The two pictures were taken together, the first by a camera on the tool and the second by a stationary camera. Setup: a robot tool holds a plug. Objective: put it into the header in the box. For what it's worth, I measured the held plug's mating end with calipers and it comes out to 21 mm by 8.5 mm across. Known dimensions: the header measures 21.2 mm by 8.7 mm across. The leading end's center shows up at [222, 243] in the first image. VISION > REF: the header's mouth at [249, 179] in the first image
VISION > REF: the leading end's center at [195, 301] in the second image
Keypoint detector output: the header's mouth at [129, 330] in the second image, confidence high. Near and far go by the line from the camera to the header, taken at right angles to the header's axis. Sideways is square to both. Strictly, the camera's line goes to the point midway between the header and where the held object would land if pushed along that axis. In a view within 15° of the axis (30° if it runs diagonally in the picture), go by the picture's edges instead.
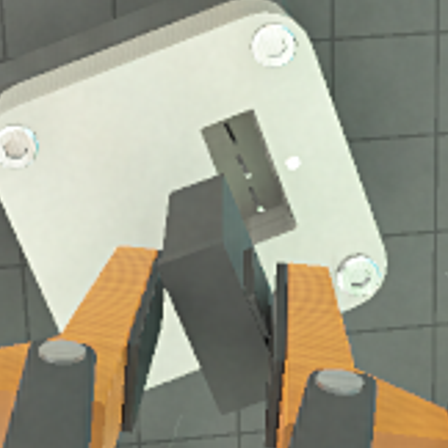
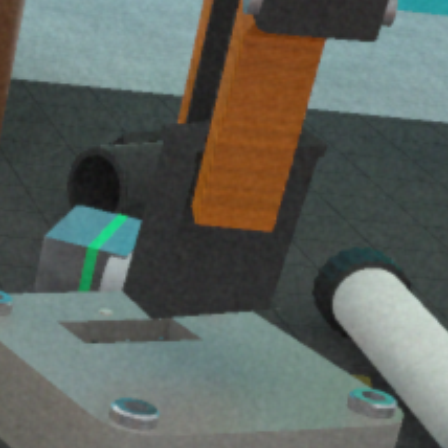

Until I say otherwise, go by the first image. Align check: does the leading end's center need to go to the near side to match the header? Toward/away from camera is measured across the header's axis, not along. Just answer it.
yes
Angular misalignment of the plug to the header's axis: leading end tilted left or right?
right
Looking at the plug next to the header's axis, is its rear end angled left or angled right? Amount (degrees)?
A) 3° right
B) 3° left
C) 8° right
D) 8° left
D
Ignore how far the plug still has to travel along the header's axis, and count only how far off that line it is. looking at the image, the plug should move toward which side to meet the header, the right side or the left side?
the right side
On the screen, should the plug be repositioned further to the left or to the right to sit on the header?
It should be repositioned further to the right.
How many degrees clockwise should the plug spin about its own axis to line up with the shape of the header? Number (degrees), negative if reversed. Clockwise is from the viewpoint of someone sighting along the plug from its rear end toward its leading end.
1
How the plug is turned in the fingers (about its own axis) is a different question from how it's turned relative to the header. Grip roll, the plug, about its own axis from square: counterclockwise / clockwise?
counterclockwise
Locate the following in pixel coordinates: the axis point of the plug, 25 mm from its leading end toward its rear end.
[222, 318]
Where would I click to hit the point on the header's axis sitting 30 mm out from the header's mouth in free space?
[286, 253]
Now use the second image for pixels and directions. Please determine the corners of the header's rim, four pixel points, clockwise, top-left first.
[56, 321], [172, 318], [203, 339], [85, 343]
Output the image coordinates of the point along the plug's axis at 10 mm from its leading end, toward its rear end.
[212, 244]
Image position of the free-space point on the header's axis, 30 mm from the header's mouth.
[170, 148]
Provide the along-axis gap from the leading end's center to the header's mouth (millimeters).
8 mm
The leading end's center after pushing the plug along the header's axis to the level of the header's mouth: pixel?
[183, 349]
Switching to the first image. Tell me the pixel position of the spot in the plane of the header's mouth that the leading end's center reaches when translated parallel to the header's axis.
[215, 224]
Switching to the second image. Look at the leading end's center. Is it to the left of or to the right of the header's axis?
right
